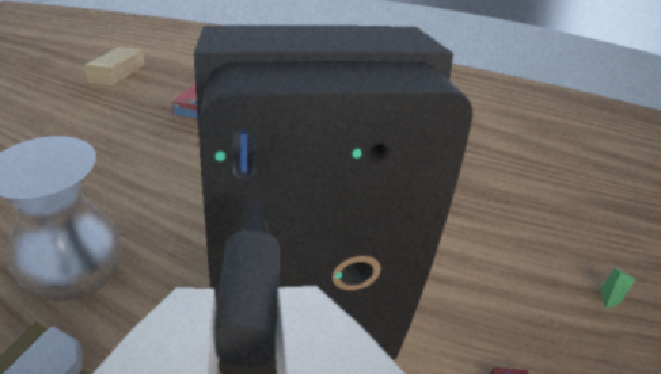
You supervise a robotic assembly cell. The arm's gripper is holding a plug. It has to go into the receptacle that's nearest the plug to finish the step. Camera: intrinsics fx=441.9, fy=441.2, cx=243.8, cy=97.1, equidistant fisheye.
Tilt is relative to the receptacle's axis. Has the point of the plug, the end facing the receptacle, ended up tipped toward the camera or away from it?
Toward the camera

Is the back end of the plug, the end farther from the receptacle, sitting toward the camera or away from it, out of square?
Away from it

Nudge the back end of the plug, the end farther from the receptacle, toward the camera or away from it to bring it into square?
Toward the camera

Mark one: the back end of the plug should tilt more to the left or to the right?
right

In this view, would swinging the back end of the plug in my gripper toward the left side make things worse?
Yes

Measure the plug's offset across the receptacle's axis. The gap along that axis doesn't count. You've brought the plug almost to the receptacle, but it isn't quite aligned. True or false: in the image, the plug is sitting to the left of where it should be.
False

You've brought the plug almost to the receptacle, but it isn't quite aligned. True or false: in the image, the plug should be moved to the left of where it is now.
True

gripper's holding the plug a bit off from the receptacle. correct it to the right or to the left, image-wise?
to the left

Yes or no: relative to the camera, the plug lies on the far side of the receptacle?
Yes
